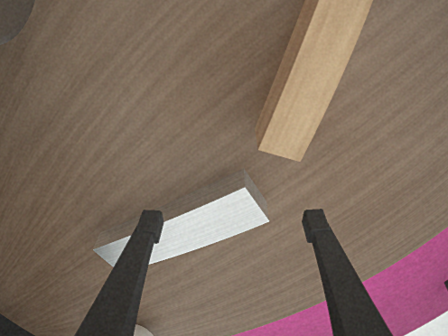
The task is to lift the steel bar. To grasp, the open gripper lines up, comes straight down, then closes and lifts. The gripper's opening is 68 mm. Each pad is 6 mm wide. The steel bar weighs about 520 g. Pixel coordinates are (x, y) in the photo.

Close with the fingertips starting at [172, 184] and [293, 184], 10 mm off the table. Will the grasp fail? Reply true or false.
true
